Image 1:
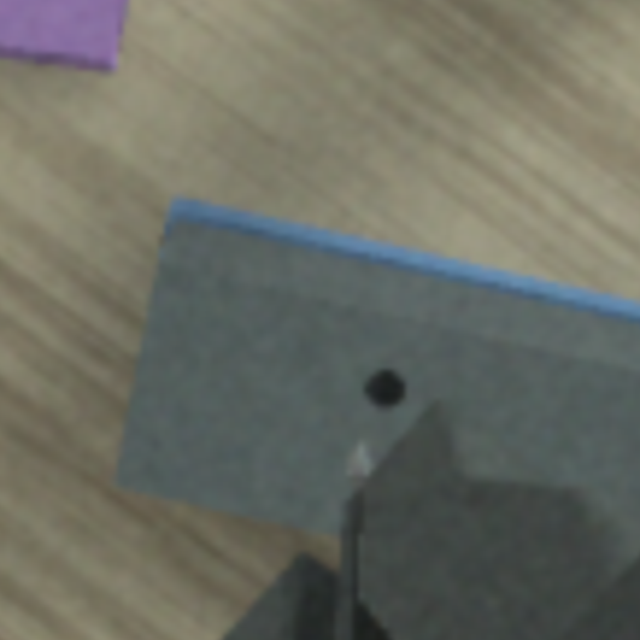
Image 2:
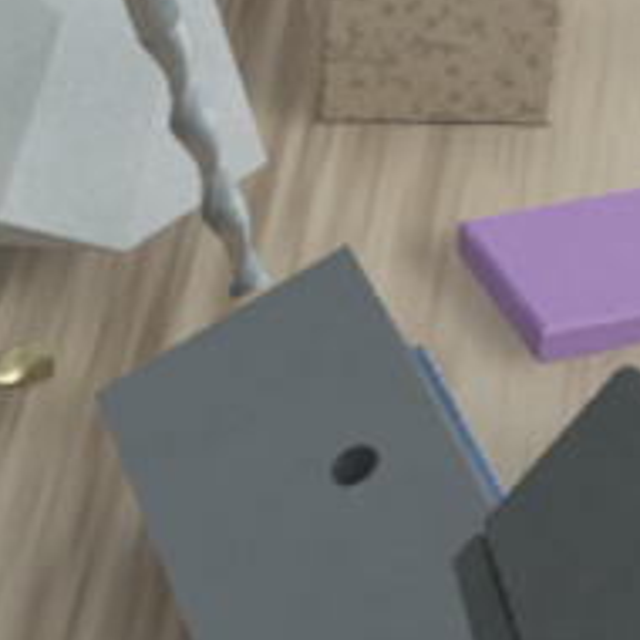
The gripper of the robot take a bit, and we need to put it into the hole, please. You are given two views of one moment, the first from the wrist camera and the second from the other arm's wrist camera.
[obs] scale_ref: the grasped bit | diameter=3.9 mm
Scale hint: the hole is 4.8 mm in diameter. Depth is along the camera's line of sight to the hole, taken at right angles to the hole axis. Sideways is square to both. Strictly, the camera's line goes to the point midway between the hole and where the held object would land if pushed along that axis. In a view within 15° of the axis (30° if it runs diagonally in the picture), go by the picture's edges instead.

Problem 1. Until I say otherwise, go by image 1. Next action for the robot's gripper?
Tilt the bit's tail end 7° to the left and 9° further from the camera, pivoting on its leading end. Move the bit 2.3 mm to the right and 1.1 mm further from the camera. Then guide it straight in.
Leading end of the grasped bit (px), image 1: (361, 459)
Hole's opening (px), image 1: (385, 389)
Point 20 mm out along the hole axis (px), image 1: (383, 462)
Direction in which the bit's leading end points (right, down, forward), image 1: [-0.12, -0.19, 0.97]
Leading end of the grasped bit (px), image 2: (249, 286)
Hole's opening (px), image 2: (354, 465)
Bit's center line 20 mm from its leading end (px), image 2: (189, 114)
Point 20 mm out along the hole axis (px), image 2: (259, 319)
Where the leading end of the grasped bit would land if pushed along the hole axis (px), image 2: (352, 445)
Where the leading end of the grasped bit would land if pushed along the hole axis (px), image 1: (365, 379)
